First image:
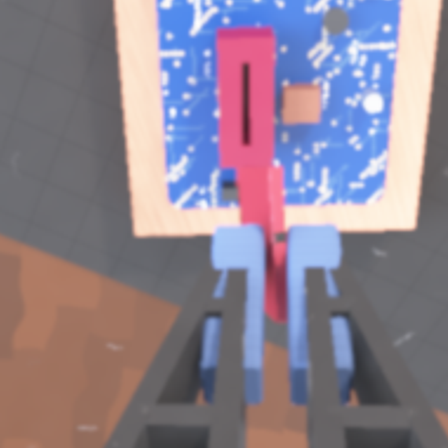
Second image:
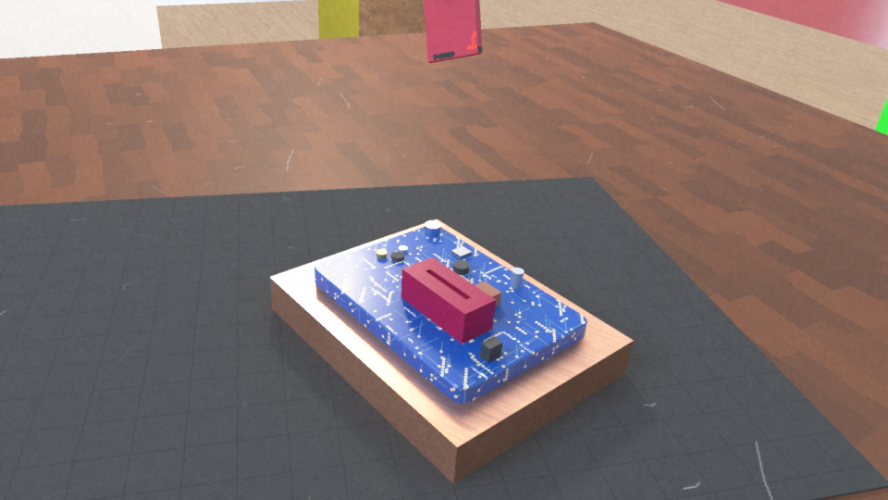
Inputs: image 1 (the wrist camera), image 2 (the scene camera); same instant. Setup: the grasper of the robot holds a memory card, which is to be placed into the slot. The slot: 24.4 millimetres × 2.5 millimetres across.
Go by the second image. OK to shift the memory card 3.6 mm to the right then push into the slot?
No. Tilt the memory card's rear end 8° to the right and 21° toward the viewer, pivoting on its leading end. Then make that move, and guide it straight in.
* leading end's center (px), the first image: [245, 230]
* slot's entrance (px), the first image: [246, 105]
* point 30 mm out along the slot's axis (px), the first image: [249, 140]
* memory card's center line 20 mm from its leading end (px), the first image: [265, 239]
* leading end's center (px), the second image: [454, 58]
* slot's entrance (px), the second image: [447, 283]
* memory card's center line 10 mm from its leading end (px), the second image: [452, 26]
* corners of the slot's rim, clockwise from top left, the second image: [425, 271], [430, 269], [471, 297], [466, 299]
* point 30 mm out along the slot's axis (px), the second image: [453, 215]
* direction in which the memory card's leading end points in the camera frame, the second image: [0.07, 0.98, 0.17]
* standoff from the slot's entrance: 87.6 mm
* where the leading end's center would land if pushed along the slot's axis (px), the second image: [438, 283]
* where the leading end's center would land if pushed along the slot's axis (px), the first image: [236, 98]
